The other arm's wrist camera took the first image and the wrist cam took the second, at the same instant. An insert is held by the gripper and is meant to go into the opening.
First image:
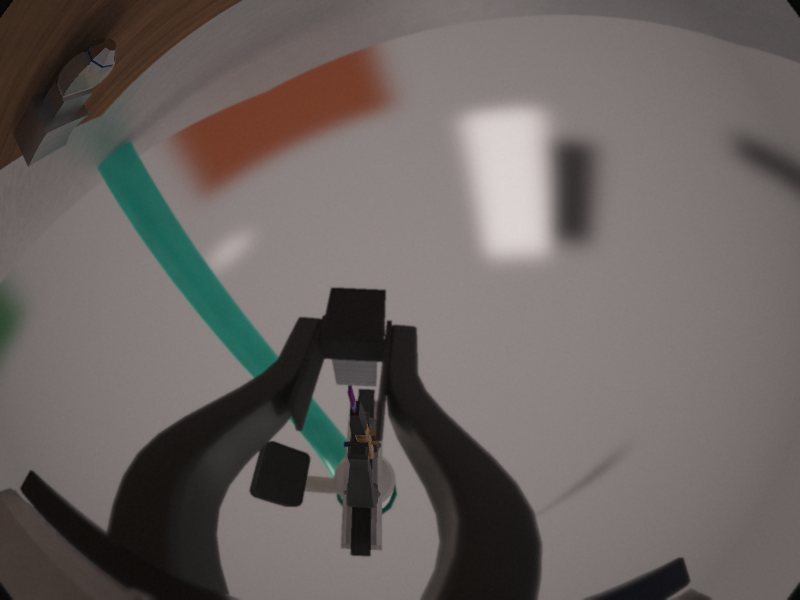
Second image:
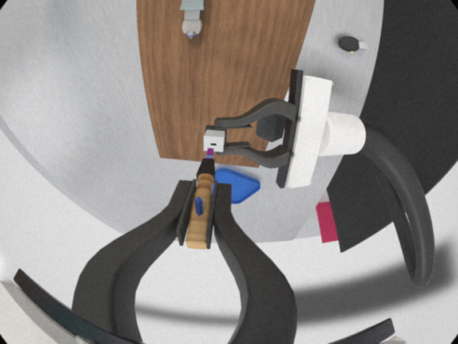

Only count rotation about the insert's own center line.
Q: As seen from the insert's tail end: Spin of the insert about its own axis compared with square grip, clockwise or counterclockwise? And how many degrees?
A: 0°
